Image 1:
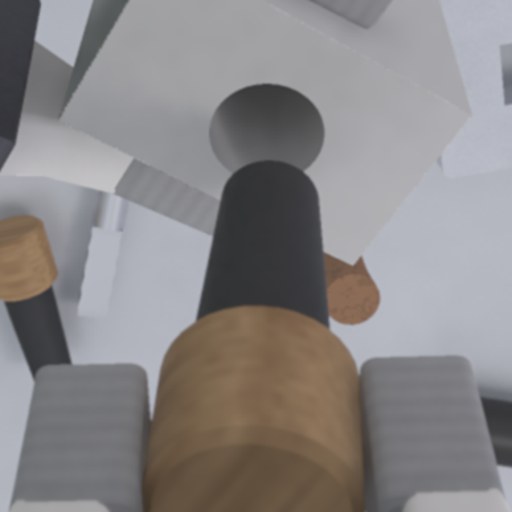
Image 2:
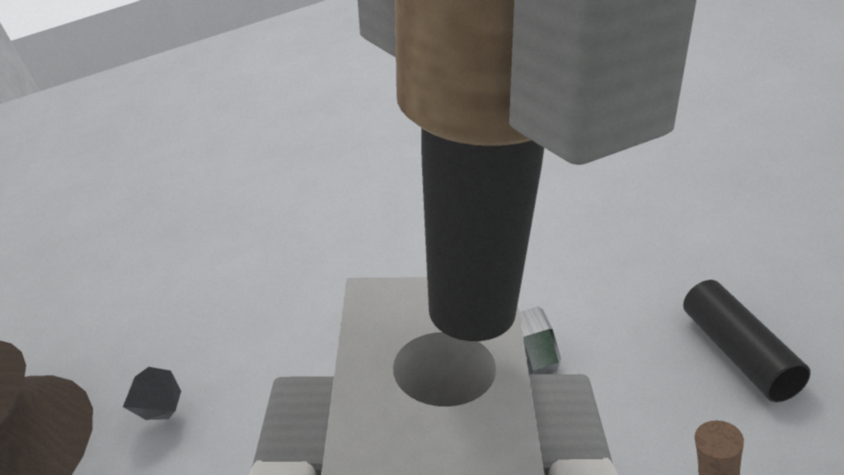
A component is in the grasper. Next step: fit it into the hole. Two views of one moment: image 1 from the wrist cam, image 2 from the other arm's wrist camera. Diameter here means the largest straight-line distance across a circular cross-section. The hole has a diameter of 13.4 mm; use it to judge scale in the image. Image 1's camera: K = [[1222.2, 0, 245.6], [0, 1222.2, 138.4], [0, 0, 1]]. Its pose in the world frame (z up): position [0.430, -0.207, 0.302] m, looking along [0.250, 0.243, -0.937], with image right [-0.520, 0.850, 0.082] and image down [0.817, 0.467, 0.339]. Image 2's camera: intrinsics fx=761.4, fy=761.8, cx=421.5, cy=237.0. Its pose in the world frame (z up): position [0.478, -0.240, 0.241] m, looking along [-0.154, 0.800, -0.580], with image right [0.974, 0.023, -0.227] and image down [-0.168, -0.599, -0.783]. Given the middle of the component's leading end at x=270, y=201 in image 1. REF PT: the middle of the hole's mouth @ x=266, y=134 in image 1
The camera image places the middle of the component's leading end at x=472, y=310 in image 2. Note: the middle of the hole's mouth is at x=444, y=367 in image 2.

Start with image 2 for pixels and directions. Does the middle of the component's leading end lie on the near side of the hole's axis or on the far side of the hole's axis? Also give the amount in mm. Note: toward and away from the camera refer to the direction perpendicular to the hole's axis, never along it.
far side, 2.7 mm
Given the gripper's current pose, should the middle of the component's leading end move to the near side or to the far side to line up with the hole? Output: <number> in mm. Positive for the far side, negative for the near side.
-2.7
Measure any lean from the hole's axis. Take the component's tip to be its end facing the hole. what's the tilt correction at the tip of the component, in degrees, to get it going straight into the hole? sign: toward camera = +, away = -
+2°
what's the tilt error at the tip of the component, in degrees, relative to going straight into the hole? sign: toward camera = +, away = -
-2°
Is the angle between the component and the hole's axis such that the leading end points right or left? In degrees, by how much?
left, 1°
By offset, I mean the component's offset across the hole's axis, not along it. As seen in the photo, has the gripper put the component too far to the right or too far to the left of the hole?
It has put it too far to the right.
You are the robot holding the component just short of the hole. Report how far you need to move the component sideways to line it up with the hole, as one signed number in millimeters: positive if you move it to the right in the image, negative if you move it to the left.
-3.4 mm
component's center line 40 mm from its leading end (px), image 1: x=254, y=468
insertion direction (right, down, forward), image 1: [0.01, -0.52, 0.86]
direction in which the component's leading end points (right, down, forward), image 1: [0.05, -0.52, 0.86]
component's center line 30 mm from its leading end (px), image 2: x=485, y=94
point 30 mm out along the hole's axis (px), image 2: x=445, y=166
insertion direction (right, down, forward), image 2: [0.01, 0.81, 0.58]
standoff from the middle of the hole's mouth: 7.5 mm
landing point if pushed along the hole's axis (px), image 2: x=470, y=353
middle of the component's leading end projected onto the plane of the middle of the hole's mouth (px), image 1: x=269, y=166
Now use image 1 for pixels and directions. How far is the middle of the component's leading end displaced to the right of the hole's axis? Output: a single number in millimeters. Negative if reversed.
0.4
